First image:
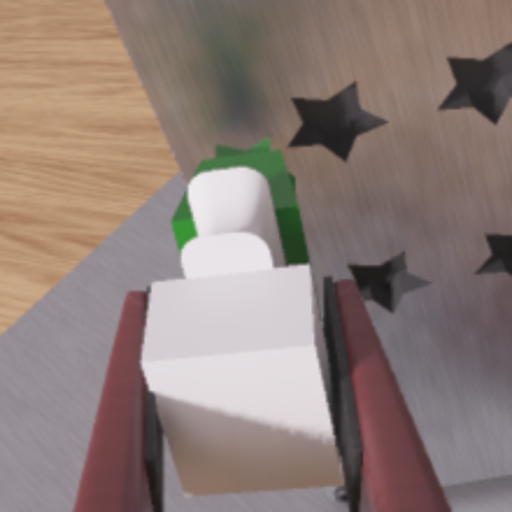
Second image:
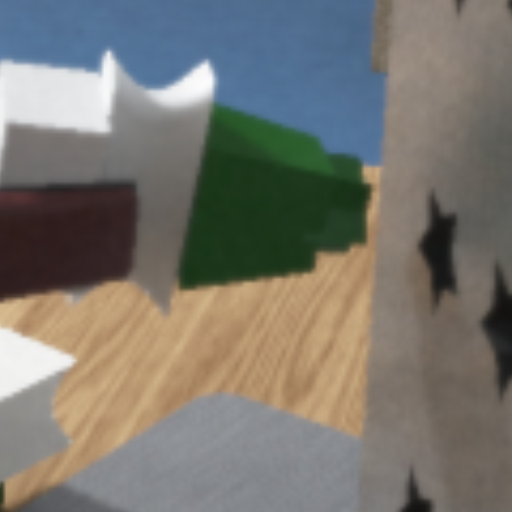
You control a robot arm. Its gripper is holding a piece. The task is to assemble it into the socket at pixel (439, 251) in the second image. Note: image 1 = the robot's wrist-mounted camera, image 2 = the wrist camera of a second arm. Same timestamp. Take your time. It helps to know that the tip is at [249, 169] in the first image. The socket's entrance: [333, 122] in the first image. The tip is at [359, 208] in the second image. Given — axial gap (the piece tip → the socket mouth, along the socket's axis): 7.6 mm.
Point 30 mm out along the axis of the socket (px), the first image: [359, 244]
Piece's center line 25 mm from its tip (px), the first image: [248, 263]
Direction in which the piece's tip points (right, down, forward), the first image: [0.10, -0.50, 0.86]
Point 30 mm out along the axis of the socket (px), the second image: [239, 262]
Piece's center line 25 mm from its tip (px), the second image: [200, 192]
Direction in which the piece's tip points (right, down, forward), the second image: [0.95, 0.13, 0.27]
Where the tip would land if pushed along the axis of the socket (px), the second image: [406, 205]
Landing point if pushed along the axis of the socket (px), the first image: [246, 141]

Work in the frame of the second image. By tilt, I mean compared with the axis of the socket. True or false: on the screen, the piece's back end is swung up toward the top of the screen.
True

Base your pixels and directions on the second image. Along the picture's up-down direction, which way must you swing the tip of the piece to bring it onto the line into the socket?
Upward

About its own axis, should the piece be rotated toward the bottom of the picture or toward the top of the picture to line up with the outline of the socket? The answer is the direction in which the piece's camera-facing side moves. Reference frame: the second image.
Up

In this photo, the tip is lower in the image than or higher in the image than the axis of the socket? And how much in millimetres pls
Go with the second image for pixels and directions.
7.0 mm higher

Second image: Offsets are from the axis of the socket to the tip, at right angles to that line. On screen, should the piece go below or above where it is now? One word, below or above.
below

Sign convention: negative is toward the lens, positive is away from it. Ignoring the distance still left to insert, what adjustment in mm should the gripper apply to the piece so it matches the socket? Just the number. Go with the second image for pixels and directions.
-14.6

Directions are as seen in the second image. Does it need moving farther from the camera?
No.

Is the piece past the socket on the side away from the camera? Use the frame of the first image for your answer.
Yes

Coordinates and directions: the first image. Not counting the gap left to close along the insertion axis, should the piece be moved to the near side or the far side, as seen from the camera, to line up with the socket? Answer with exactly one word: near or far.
near
